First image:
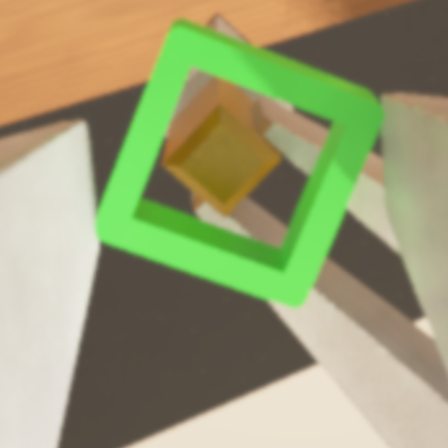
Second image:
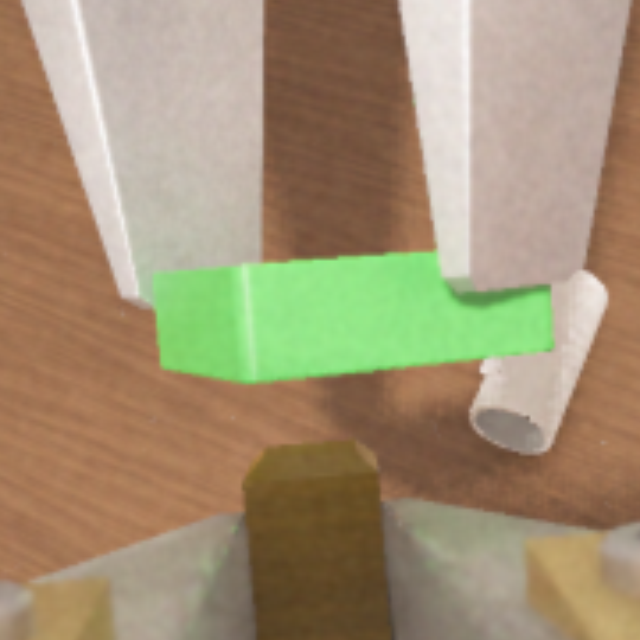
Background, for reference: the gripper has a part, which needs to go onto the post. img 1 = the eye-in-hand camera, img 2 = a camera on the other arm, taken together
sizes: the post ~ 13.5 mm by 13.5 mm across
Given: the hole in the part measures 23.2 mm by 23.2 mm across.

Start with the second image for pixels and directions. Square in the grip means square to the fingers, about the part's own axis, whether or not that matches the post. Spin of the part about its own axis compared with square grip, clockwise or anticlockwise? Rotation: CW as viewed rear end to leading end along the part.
Clockwise
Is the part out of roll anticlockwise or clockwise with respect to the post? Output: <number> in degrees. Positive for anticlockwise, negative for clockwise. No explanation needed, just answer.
21
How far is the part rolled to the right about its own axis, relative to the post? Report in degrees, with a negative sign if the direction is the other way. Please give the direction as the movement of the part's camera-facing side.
21
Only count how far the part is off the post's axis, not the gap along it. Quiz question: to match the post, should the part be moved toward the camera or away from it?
Toward it
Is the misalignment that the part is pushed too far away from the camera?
Yes
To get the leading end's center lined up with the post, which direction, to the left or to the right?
Left
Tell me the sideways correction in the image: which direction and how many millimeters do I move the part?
Left, 4.6 mm
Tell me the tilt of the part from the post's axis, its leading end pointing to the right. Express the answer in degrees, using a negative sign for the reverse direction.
0
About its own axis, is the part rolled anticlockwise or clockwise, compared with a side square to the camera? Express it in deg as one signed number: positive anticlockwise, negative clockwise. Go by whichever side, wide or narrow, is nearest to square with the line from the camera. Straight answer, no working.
21
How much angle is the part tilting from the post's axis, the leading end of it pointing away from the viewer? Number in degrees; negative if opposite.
0
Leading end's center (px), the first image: (237, 153)
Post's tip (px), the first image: (222, 164)
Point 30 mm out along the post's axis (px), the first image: (223, 225)
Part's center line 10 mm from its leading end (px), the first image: (238, 171)
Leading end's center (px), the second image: (347, 360)
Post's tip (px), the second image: (310, 448)
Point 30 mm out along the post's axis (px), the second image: (285, 153)
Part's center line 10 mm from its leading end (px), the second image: (339, 263)
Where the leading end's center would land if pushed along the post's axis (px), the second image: (353, 443)
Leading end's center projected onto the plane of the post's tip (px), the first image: (236, 139)
